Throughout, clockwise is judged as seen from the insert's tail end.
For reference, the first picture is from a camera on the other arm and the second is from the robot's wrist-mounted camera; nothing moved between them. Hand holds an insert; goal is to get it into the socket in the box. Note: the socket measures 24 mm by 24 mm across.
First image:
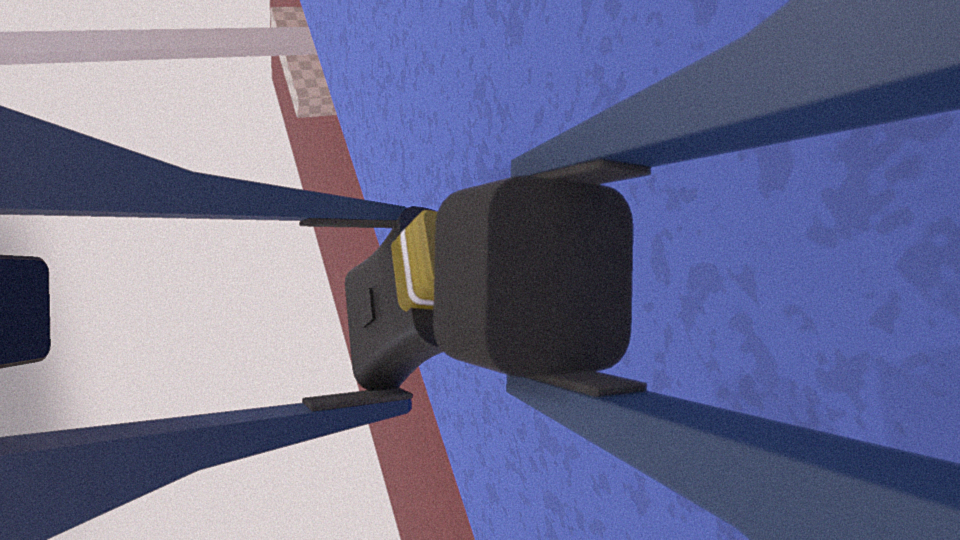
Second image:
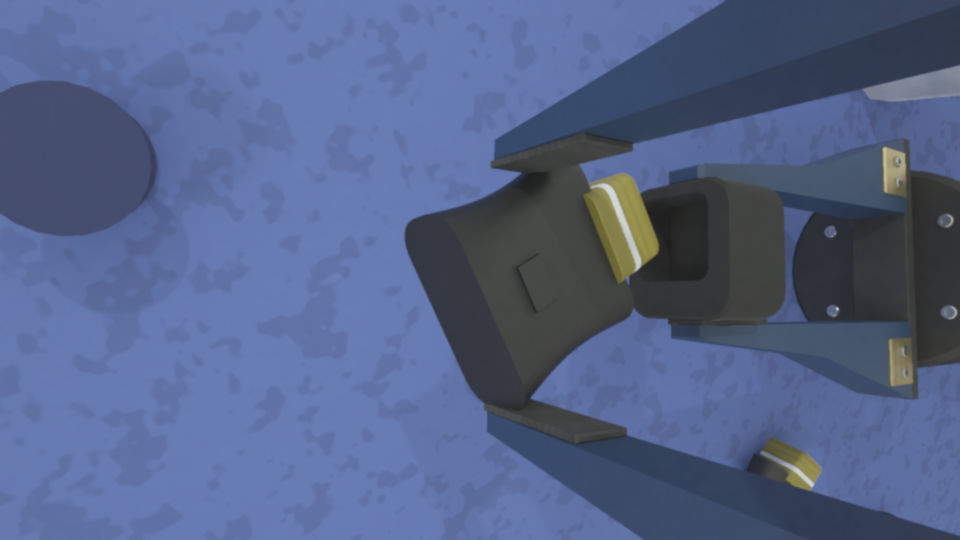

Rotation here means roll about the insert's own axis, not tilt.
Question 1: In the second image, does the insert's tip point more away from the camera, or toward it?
away
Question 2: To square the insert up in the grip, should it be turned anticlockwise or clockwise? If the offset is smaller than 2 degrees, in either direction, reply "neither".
clockwise
